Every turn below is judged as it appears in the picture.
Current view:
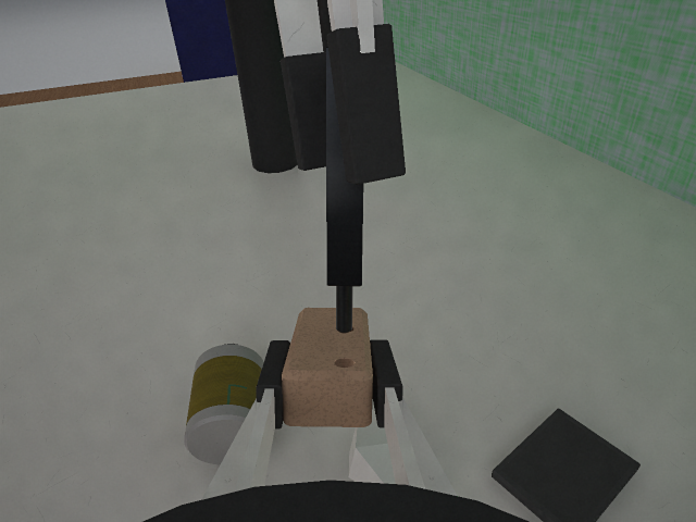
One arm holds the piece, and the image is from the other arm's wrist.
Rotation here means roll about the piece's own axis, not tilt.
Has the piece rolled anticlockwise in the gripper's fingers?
no
